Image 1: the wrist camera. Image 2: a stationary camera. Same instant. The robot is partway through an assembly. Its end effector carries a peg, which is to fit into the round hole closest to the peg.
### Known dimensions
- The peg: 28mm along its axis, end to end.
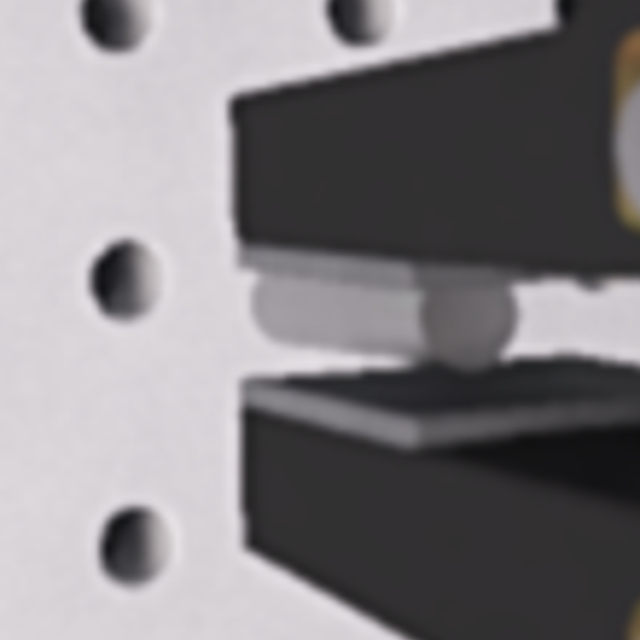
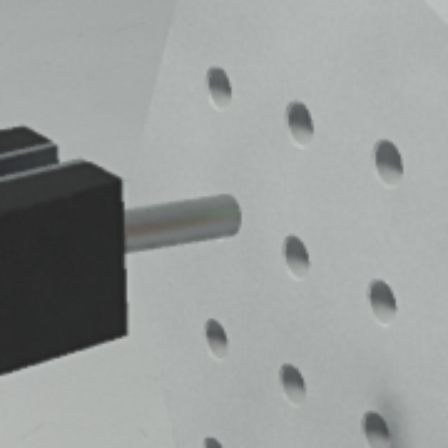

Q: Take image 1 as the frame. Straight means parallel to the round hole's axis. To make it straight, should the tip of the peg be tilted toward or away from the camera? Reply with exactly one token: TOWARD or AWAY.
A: TOWARD
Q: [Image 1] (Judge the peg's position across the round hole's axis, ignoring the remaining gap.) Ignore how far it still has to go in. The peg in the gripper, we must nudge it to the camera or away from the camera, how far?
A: To the camera, 2 mm.
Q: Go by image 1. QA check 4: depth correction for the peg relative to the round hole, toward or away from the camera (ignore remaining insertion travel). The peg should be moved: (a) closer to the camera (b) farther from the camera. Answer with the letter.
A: a
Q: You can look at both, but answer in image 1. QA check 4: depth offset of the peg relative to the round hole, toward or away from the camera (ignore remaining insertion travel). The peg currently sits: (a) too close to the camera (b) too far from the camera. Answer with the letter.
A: b
